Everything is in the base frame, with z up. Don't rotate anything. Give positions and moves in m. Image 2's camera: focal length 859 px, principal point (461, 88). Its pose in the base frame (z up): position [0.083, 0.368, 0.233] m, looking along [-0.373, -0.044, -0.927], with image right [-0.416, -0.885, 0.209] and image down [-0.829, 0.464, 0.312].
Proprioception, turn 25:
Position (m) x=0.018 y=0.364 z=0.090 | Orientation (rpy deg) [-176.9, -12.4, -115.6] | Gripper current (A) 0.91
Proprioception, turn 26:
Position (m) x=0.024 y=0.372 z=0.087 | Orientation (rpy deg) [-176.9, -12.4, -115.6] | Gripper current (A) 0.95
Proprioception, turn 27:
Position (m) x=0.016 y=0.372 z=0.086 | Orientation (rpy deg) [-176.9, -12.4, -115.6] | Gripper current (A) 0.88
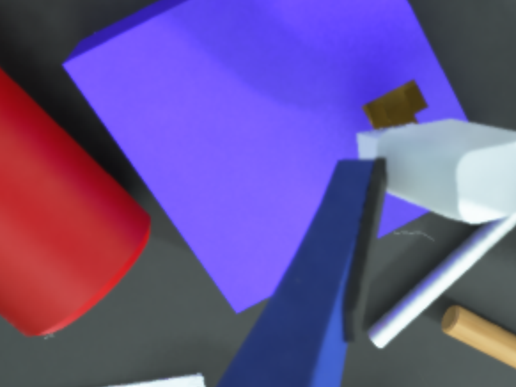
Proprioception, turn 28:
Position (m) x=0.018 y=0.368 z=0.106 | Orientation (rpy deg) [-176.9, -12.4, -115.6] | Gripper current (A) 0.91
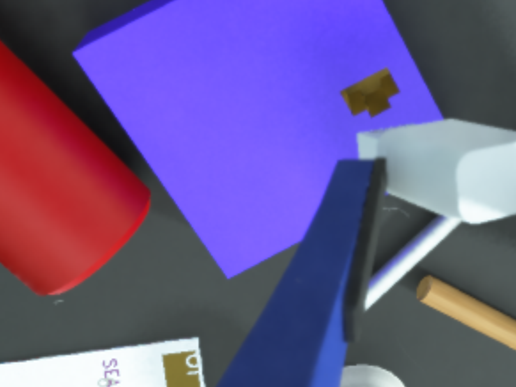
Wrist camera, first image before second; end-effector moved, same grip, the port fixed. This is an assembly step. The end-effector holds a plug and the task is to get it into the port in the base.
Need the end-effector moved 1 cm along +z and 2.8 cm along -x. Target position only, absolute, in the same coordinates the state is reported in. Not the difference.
x=-0.010 y=0.368 z=0.116
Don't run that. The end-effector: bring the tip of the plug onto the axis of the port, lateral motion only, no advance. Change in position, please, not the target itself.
x=0.001 y=-0.001 z=0.000
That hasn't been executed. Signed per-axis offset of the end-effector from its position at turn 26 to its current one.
x=-0.006 y=-0.004 z=0.019
